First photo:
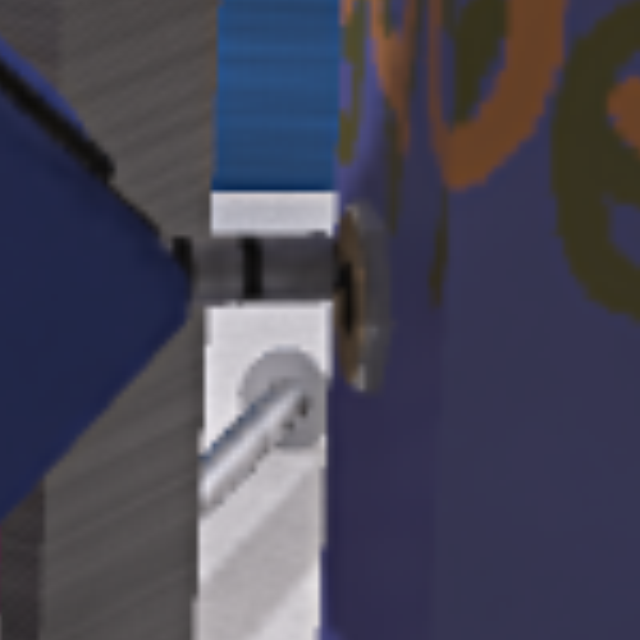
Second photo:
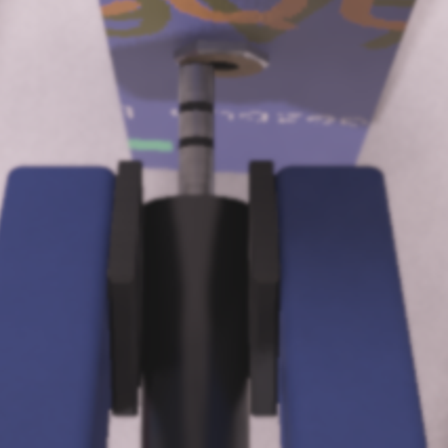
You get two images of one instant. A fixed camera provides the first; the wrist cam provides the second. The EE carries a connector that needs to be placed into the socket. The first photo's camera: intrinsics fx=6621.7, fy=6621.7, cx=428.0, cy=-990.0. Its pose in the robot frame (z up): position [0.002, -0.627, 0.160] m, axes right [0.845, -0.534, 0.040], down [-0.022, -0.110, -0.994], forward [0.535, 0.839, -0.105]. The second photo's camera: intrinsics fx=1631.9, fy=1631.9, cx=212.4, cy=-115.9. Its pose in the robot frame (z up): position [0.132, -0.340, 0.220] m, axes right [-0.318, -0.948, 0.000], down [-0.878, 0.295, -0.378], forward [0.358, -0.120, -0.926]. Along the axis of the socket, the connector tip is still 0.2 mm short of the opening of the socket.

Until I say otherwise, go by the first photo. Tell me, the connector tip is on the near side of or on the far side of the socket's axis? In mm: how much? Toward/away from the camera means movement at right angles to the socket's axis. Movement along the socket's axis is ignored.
far side, 2.1 mm
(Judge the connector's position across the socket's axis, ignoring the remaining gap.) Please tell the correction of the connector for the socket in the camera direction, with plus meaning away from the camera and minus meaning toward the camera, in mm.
-2.1 mm
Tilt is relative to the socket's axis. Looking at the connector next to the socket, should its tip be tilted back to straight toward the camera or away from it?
Its tip should be tilted back toward the camera.
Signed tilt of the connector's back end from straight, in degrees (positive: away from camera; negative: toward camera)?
-3°
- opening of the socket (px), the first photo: (349, 297)
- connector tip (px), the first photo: (337, 266)
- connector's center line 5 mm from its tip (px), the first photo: (239, 269)
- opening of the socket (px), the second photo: (221, 65)
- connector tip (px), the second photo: (196, 64)
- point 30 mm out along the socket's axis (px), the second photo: (206, 376)
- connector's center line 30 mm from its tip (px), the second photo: (195, 377)
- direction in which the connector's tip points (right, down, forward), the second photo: [0.00, -0.93, 0.38]
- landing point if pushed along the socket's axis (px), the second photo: (196, 62)
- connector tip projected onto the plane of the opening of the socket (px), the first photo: (341, 266)
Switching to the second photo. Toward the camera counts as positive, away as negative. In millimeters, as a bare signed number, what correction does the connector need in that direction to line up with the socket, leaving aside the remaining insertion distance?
-0.8
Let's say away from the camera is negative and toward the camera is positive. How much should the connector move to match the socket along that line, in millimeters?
-0.8 mm
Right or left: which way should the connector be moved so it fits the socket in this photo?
right
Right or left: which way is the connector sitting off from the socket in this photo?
left
